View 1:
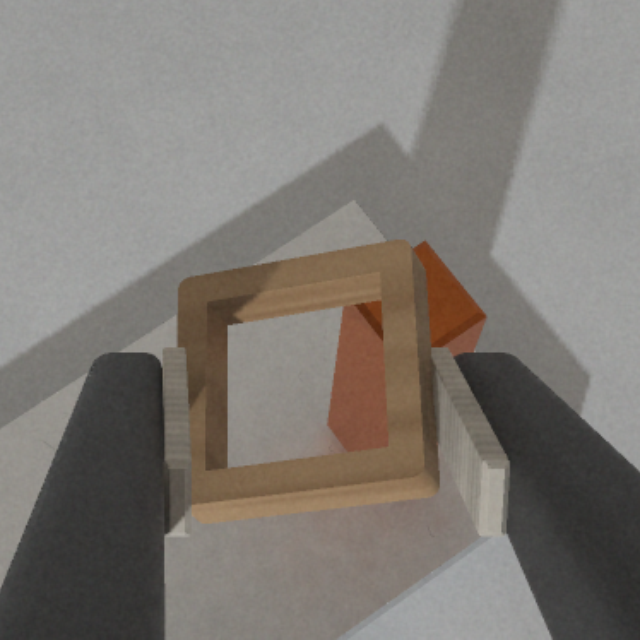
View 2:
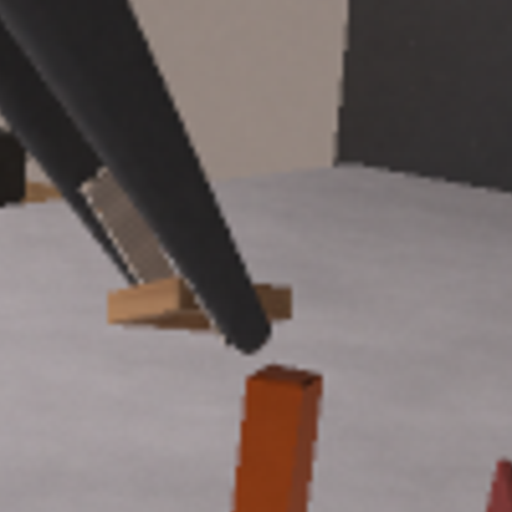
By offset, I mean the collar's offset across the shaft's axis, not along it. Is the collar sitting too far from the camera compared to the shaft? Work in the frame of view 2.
Yes
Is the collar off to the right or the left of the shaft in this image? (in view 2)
The left
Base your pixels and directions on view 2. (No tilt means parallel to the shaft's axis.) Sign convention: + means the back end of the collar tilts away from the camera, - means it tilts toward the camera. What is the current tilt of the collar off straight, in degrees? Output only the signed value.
+20
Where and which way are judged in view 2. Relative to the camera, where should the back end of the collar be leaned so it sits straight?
Toward the camera
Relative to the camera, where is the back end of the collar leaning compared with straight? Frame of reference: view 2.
Away from the camera
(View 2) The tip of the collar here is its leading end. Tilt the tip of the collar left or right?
Left
